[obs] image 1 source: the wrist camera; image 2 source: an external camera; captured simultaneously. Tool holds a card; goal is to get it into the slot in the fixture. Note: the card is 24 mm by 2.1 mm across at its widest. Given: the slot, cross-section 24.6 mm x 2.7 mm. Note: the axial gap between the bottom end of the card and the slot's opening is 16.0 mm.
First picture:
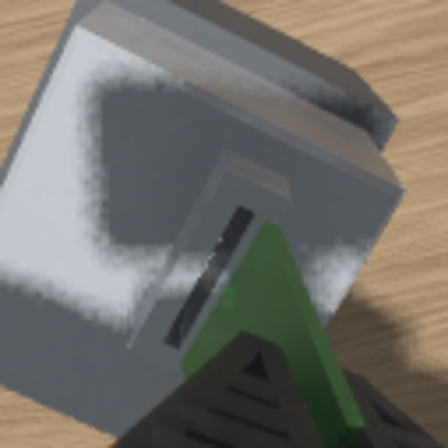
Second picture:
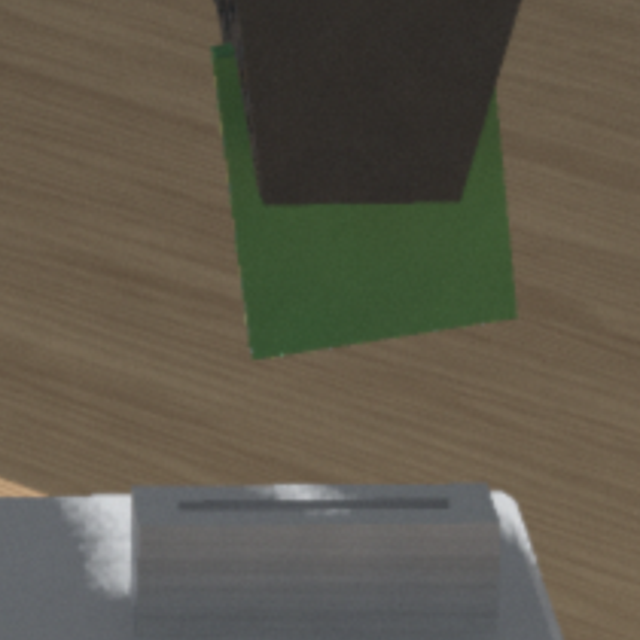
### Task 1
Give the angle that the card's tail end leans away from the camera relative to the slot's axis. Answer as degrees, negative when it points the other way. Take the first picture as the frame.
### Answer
15.0

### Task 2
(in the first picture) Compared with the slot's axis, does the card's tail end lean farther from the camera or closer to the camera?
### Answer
farther
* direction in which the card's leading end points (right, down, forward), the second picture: [0.07, 0.78, 0.63]
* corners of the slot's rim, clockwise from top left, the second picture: [177, 500], [449, 498], [452, 508], [179, 511]
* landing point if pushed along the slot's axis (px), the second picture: [379, 503]
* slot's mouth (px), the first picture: [207, 280]
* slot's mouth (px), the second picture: [315, 504]
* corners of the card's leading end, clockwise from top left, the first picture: [264, 220], [279, 224], [194, 364], [180, 361]

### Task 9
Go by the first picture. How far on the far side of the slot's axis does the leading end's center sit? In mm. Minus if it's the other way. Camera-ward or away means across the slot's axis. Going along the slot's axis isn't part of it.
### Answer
-5.2

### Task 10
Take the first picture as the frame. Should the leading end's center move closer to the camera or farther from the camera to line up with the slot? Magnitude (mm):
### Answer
farther, 5.2 mm
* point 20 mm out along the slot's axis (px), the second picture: [319, 292]
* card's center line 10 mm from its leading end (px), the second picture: [373, 241]
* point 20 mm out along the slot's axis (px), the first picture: [206, 349]

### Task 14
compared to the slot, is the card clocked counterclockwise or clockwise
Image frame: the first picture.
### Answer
counterclockwise

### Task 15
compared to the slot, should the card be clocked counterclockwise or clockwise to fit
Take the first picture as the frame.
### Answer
clockwise
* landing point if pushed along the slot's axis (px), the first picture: [225, 247]

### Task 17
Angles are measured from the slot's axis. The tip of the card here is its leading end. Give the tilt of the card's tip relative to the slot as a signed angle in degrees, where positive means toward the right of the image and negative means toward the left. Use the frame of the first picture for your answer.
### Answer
-10.4°
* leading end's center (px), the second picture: [383, 334]
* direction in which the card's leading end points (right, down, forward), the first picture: [-0.18, -0.46, 0.87]
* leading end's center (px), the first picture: [227, 297]

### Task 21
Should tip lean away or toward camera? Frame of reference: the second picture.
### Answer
toward

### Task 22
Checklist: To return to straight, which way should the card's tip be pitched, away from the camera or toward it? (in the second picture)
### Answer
The tip should be pitched 17.0° toward the camera.
